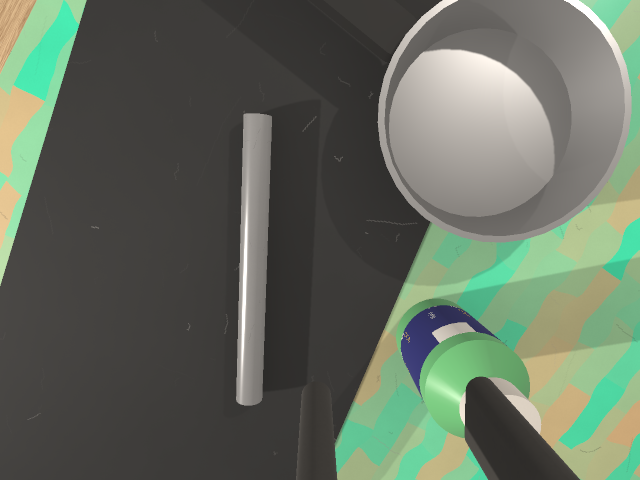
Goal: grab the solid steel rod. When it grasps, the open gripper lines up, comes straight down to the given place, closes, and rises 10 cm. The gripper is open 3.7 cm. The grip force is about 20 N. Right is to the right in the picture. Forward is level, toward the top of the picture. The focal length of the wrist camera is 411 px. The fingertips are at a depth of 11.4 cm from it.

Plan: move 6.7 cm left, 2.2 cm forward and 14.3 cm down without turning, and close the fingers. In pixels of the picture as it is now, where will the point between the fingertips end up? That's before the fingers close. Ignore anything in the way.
(243, 252)

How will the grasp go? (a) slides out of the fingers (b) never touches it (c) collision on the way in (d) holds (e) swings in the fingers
d

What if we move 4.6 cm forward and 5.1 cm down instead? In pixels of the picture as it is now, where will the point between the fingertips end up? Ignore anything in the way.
(374, 229)

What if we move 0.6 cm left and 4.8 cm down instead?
(357, 347)
